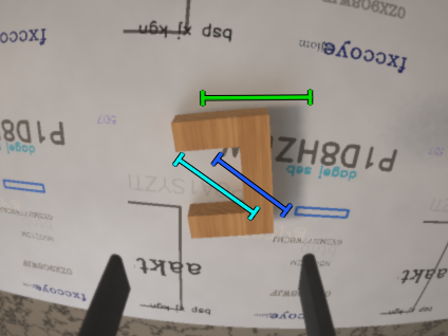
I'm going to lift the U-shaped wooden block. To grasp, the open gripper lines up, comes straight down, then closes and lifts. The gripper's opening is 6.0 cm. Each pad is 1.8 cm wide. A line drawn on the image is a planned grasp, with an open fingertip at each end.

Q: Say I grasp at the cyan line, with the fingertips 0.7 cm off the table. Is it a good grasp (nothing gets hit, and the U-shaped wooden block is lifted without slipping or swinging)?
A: No
